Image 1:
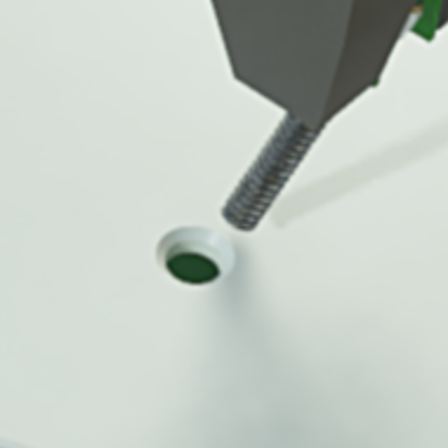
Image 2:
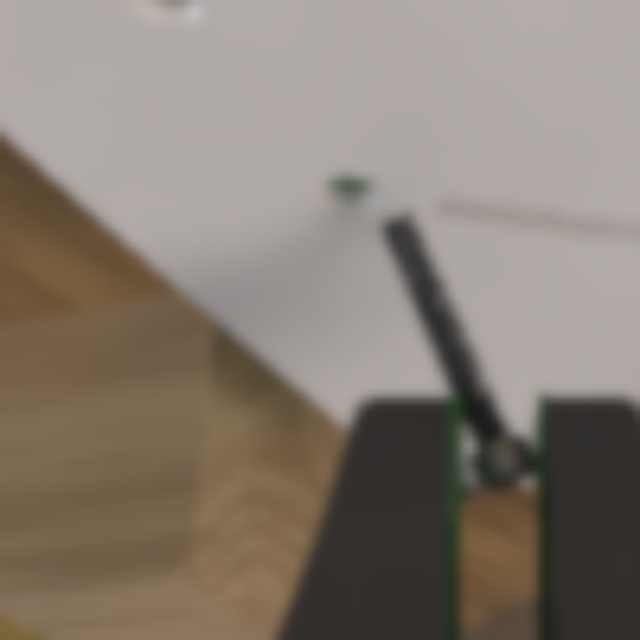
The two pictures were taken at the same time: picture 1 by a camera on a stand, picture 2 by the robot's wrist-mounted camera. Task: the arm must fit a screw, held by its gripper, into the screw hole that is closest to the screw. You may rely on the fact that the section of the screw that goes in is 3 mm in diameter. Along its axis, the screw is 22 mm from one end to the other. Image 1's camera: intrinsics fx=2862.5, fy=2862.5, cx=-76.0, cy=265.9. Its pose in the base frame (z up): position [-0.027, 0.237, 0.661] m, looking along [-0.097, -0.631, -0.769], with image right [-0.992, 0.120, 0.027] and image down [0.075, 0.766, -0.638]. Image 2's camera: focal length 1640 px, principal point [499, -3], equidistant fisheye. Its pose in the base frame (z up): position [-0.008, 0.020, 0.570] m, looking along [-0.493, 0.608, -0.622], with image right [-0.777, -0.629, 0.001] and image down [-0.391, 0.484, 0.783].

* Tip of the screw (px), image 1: [237, 219]
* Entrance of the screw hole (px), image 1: [195, 256]
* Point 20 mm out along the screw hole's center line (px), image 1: [225, 61]
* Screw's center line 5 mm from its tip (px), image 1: [271, 169]
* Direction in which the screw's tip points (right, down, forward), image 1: [-0.42, 0.70, 0.58]
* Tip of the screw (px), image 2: [396, 220]
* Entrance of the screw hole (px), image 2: [349, 197]
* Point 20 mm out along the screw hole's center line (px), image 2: [336, 438]
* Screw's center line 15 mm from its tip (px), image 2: [473, 396]
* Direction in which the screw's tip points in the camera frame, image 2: [-0.40, -0.81, 0.43]
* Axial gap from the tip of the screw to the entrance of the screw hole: 1.6 mm
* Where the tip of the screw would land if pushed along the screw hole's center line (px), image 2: [396, 202]
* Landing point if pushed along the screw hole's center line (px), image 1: [234, 234]
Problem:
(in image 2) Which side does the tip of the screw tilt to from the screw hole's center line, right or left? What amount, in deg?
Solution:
Left, 24°
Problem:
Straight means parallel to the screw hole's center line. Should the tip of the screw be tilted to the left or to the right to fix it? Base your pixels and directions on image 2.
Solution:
The tip should be tilted to the right.
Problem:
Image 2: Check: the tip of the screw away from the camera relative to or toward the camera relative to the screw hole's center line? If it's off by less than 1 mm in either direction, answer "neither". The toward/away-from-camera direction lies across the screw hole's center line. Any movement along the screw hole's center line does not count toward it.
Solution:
neither
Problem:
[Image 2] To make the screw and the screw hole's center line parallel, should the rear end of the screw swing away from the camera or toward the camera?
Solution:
Toward
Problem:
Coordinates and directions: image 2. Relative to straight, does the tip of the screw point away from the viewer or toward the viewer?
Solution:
toward
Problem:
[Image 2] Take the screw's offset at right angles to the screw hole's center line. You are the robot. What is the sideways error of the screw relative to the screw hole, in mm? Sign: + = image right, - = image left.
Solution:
+3.6 mm
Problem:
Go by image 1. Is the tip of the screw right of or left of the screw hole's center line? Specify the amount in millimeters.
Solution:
Right, 2.5 mm
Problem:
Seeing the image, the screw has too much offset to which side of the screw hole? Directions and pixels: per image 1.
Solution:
The right
